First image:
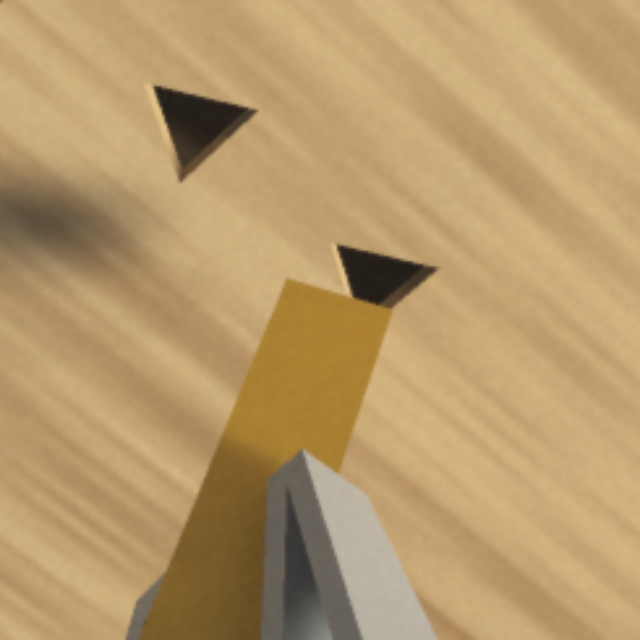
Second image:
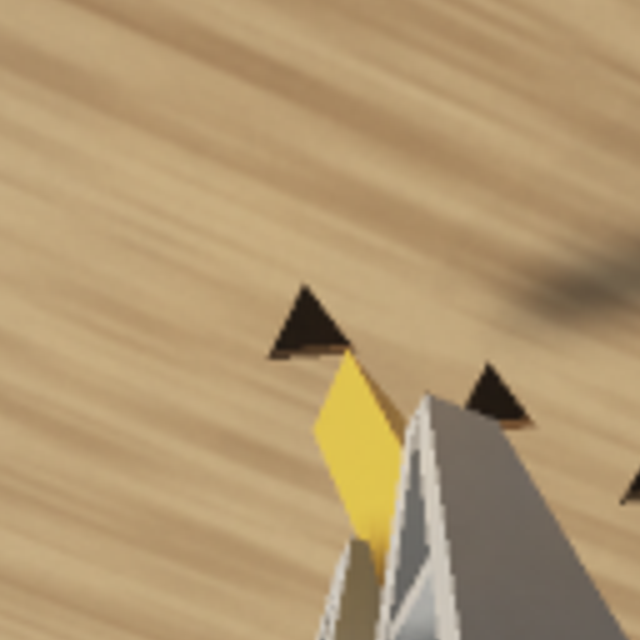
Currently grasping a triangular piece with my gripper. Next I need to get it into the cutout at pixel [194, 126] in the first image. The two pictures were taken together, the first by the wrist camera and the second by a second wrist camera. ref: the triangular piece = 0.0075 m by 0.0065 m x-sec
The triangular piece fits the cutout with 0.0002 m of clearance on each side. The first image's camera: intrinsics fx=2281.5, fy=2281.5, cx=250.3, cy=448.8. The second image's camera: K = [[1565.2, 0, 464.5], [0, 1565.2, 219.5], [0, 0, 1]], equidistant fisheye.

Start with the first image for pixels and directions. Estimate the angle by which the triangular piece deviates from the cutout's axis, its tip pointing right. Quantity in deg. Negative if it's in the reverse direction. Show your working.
Tip at [334, 316]
30 mm back along its center line: [231, 594]
If it were straight, that would be at [318, 598]
The difference has a component of 87.1 px left
At about 17.46 px/mm, that's 87.1 / 17.46 = 5.0 mm
Its tail end leans asin(5.0 / 30) = 10° that way, so its tip points right
Answer: 10
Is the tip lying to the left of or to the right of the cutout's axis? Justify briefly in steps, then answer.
Tip at [334, 316], cutout at [194, 126]
Gap along the axis ≈ 9.2 mm
Pushed straight in, it lands at [337, 247]
Its miss has a component of 156.0 px right
Scale that way ≈ 14.3 px/mm
Offset = 156.0 / 14.3 = 10.9 mm
Answer: Right
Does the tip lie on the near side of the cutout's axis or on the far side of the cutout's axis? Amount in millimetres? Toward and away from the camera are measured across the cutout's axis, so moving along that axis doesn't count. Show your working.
The first image: tip at [334, 316], cutout at [194, 126]
The second image: tip at [353, 396], cutout at [491, 408]
Let g be the gap along the axis, d the offset away from the first image's camera, and s the offset to the right in the first image
s ≈ 10.9 mm
In the first image it looks 11.0 mm out along the axis: 0.47 g + 0.88 d - 0.06 s = 11.0
In the second image it looks -3.6 mm out along the axis: 0.45 g - 0.89 d - 0.02 s = -3.6
Solving: g = 9.1 mm, d = 8.4 mm
Answer: Far side, 8.4 mm
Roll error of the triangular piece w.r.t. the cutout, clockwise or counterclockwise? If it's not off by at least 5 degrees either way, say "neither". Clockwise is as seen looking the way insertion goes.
neither
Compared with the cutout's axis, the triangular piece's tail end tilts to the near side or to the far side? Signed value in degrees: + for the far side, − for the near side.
1
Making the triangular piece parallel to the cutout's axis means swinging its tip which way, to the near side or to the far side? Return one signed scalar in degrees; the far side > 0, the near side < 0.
1
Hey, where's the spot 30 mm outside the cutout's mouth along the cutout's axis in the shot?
[153, 368]
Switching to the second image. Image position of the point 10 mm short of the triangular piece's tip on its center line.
[377, 443]
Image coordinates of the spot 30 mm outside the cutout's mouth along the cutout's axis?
[536, 587]
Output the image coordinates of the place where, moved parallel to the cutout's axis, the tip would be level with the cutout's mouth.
[350, 351]
